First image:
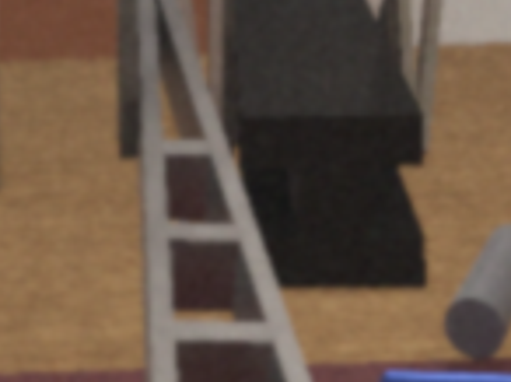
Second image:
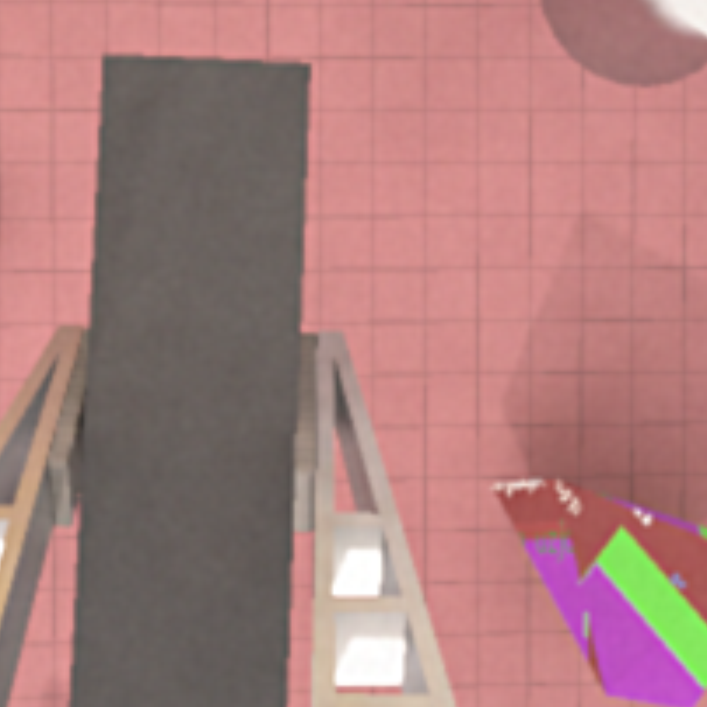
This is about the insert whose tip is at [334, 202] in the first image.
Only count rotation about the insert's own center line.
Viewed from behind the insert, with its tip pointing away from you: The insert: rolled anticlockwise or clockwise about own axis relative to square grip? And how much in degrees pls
Clockwise, 3°

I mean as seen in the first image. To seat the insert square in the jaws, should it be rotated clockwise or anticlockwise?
Clockwise

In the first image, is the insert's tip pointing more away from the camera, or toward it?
Toward
